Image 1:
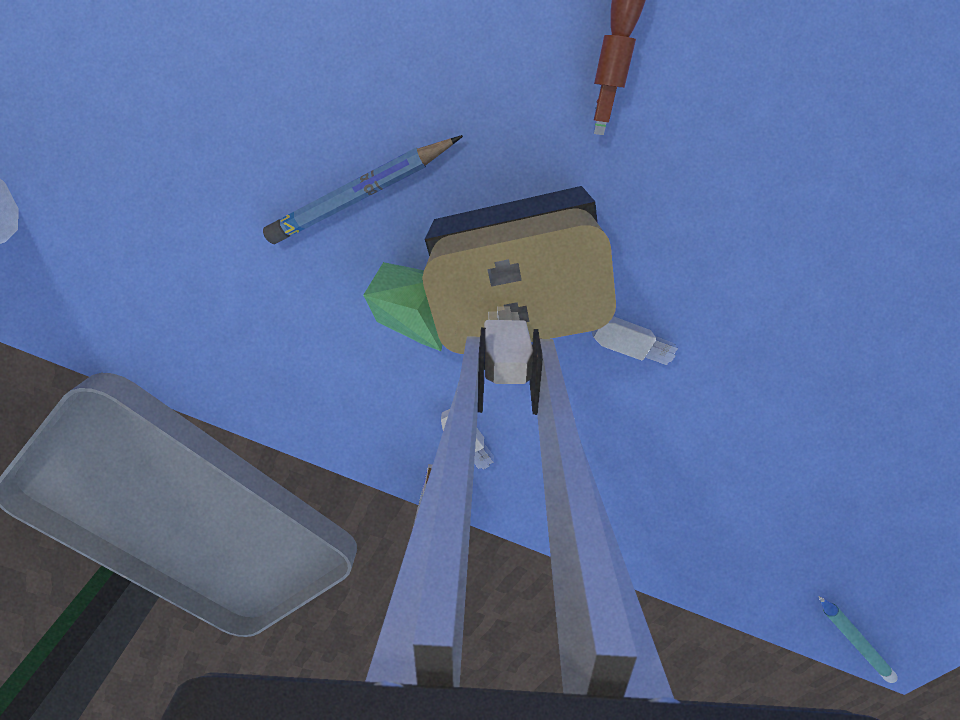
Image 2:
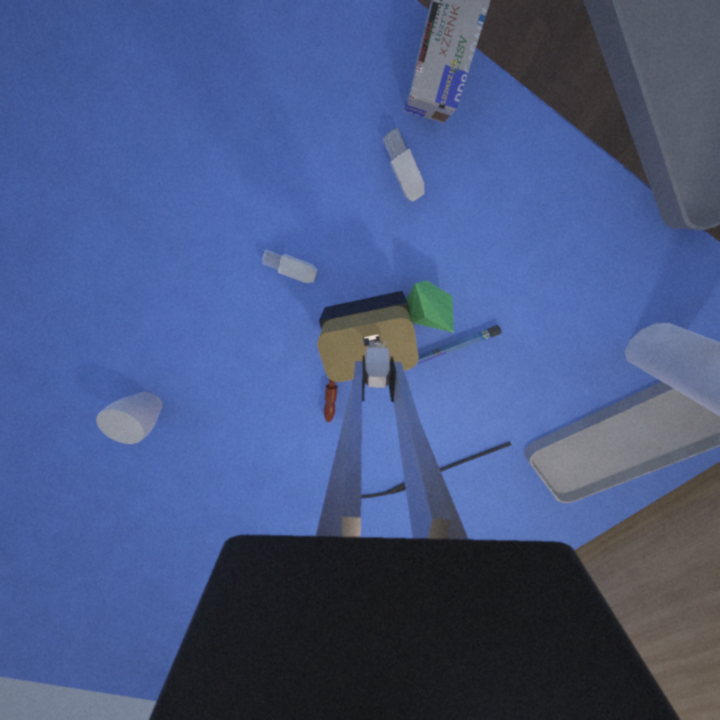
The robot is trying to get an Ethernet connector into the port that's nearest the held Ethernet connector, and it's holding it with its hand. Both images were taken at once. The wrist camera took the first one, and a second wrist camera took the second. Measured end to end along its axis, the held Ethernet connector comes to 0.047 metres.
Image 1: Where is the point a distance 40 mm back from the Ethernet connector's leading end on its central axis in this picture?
(508, 364)

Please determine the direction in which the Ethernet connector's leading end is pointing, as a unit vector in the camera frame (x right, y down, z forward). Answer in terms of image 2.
[0.06, -0.52, 0.85]

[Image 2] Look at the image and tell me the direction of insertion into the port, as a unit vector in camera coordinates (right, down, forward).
[0.02, -0.47, 0.88]

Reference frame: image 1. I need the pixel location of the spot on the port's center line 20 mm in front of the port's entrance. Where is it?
(514, 338)

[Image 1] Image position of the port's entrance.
(513, 316)

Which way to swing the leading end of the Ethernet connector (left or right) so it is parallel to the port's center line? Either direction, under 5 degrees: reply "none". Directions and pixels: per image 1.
none

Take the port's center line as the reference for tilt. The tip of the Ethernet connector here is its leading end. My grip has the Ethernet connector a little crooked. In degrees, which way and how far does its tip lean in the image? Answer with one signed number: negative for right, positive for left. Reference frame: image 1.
2.3°

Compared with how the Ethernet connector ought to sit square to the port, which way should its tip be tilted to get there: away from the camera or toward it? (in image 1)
Toward it

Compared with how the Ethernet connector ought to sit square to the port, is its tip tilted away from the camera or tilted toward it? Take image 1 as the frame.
Away from the camera

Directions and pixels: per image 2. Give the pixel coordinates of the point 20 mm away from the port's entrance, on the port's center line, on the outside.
(371, 352)

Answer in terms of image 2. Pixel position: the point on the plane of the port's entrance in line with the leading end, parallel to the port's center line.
(377, 341)

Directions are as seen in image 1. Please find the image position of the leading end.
(502, 319)

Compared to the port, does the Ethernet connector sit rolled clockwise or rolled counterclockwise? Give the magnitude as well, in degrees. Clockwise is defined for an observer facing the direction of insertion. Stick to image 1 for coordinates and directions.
Clockwise, 13.4 degrees

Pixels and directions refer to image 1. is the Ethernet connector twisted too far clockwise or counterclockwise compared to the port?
clockwise

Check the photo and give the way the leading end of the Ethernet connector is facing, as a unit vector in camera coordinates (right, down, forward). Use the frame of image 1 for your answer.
[0.01, -0.45, 0.90]

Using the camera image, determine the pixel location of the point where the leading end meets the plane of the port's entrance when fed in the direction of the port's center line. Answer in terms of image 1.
(502, 314)

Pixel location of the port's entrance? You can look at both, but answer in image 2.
(371, 340)

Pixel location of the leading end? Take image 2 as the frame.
(377, 344)

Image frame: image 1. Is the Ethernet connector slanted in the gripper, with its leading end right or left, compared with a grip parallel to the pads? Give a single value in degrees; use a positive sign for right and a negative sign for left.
-2.4
